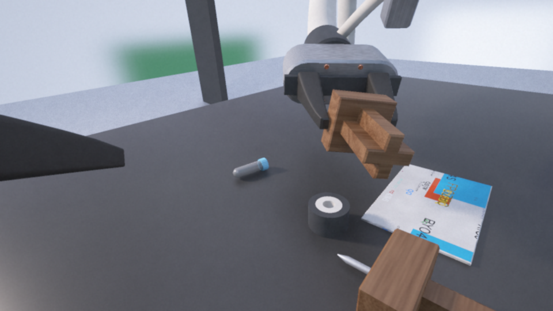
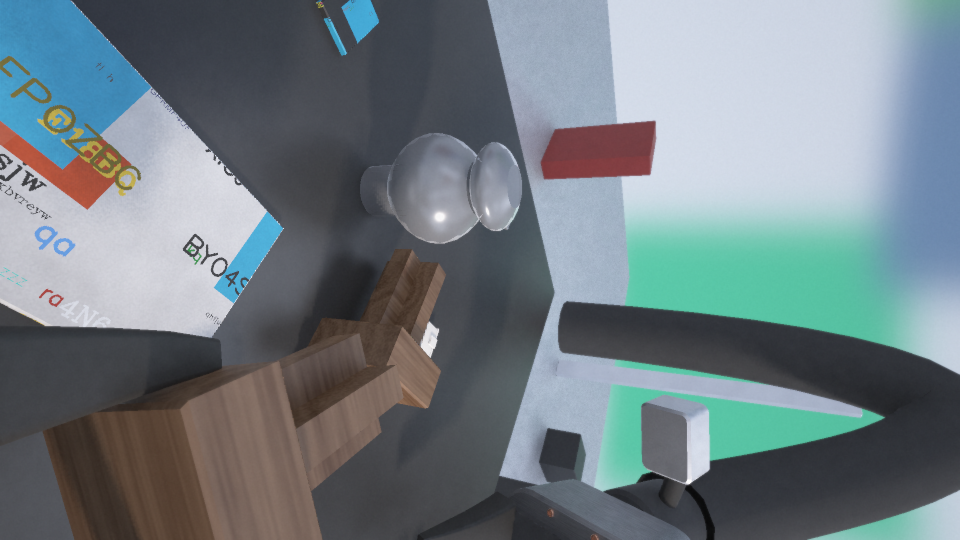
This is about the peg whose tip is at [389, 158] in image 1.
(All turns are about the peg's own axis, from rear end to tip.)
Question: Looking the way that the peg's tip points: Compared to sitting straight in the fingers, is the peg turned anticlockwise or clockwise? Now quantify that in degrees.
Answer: 6.9 degrees anticlockwise

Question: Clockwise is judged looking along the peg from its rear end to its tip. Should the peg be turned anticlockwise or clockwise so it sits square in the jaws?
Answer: Clockwise

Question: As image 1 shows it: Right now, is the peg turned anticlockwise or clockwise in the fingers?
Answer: Clockwise

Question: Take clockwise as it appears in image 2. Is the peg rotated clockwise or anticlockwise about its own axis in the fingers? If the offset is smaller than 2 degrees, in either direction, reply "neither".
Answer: Anticlockwise
